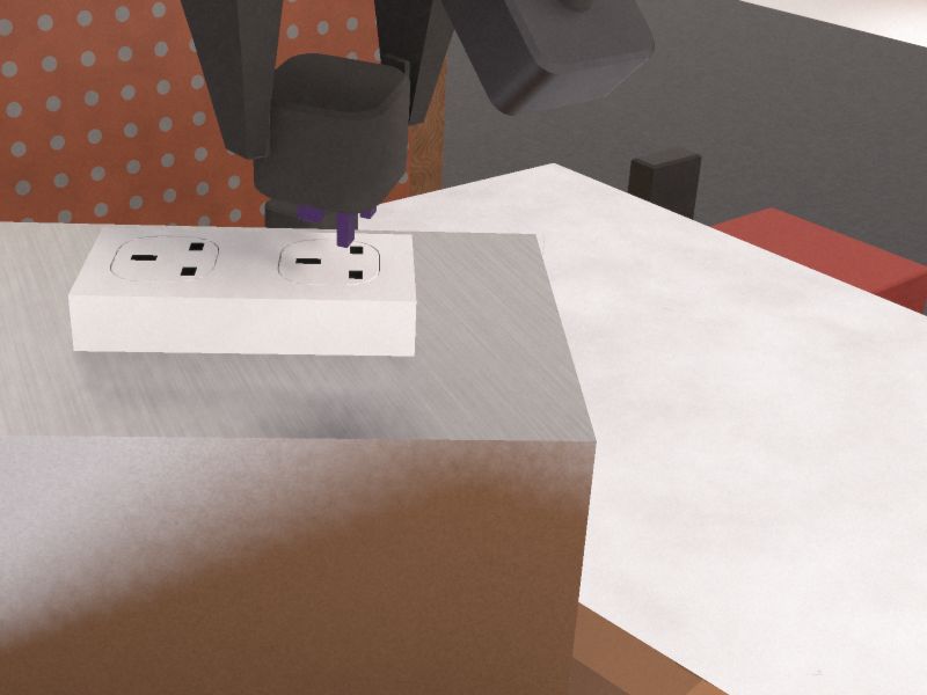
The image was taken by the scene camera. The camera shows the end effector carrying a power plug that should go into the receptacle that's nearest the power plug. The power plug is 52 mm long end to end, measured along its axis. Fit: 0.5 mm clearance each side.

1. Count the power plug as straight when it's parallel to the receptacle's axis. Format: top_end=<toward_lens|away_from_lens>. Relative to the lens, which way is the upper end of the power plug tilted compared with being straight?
top_end=toward_lens

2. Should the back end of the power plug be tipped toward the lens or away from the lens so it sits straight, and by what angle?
Away from the lens, 6.9°

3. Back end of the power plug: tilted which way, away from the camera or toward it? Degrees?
Toward the camera, 6.9°

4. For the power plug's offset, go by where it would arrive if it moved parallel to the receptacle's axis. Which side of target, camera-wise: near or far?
Near.

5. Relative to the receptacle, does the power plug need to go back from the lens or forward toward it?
Back from the lens, 9 mm.

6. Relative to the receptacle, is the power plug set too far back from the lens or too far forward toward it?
Too far forward toward the lens, 9 mm.

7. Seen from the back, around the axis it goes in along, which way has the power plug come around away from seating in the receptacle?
Clockwise

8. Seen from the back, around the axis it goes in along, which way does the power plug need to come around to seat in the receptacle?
Counterclockwise

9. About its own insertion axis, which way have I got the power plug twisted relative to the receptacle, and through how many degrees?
Clockwise, through 19.7 degrees.
